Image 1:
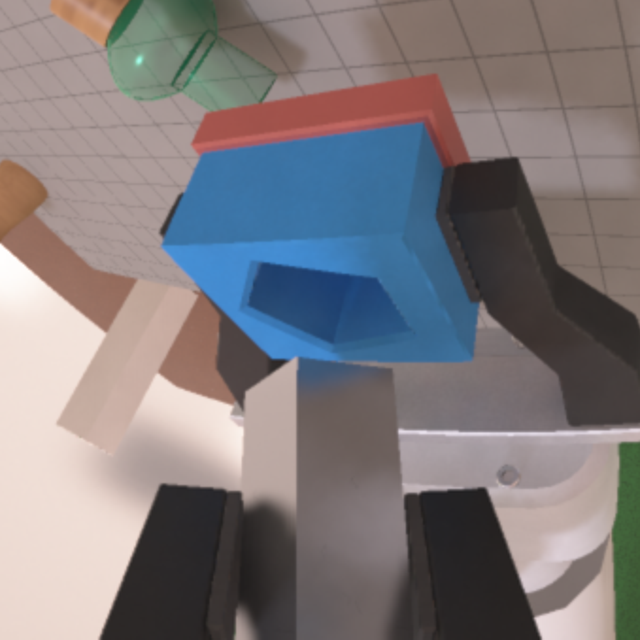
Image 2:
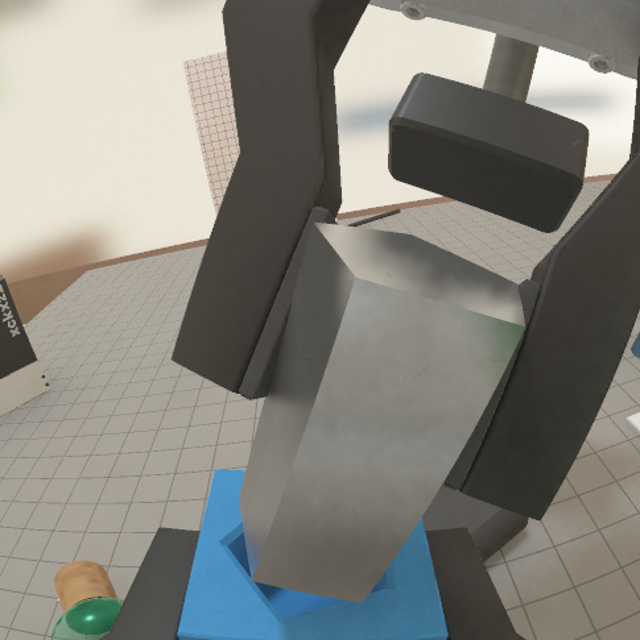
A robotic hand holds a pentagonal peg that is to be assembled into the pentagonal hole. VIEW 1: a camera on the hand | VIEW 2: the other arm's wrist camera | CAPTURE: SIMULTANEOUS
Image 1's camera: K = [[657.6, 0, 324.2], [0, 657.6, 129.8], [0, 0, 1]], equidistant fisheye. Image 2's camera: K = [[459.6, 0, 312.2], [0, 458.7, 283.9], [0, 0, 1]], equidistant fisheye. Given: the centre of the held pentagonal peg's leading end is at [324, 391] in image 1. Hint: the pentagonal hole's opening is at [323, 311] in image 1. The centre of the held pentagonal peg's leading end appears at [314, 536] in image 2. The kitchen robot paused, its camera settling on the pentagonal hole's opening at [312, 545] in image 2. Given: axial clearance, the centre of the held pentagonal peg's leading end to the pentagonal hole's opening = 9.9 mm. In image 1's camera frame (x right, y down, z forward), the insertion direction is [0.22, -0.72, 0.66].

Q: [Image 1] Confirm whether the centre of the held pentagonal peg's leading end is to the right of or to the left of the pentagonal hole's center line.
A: right
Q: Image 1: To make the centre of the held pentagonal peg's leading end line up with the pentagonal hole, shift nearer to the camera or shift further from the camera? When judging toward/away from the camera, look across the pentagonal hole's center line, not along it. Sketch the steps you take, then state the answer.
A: Image 1: tip at [324, 391], pentagonal hole at [323, 311]
Image 2: tip at [314, 536], pentagonal hole at [312, 545]
Let g be the gap along the axis, d the offset away from image 1's camera, and s the offset to the right in image 1
s ≈ 3.0 mm
In image 1 it looks 11.0 mm out along the axis: 0.9 g + 0.44 d - 0.01 s = 11.0
In image 2 it looks 1.2 mm out along the axis: 0.59 g - 0.7 d - 0.4 s = 1.2
Solving: g = 9.9 mm, d = 4.9 mm
Answer: nearer
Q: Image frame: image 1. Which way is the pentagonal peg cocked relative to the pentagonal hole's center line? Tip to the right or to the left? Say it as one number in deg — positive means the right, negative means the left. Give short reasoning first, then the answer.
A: Tip at [324, 391]
30 mm back along its center line: [329, 602]
If it were straight, that would be at [271, 598]
The difference has a component of 55.5 px to the right
At about 8.18 px/mm, that's 55.5 / 8.18 = 6.8 mm
Its back end leans asin(6.8 / 30) = 13° that way, so its tip points to the left
Answer: -13
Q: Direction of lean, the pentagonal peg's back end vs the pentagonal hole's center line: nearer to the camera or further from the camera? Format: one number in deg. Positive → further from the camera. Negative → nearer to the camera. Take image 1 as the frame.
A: -8
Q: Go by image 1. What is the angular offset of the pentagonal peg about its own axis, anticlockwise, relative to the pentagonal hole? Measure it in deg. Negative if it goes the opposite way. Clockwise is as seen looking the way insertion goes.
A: -23
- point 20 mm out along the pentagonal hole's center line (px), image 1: [288, 444]
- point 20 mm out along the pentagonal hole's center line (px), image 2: [312, 451]
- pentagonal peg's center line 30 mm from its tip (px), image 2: [398, 338]
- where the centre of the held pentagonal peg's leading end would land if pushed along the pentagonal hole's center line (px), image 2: [314, 575]
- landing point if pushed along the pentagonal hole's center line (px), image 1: [339, 330]
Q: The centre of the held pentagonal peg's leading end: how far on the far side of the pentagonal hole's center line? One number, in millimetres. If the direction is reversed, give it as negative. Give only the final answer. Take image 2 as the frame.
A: -5.7
